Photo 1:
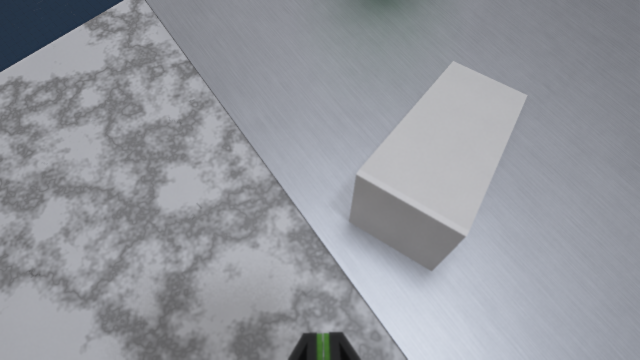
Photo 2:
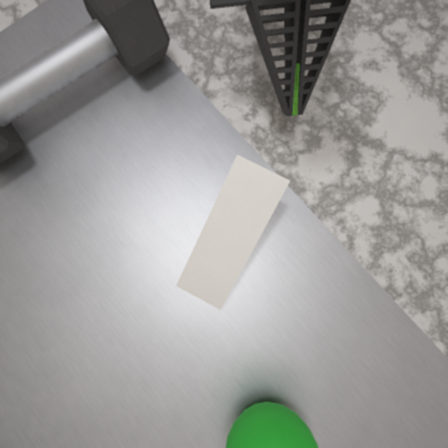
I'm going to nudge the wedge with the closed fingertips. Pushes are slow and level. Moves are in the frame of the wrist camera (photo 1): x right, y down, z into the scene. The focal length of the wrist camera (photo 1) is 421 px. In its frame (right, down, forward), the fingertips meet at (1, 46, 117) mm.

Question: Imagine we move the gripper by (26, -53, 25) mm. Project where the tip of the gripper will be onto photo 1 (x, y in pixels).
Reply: (400, 160)

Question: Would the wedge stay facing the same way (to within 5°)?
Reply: No.
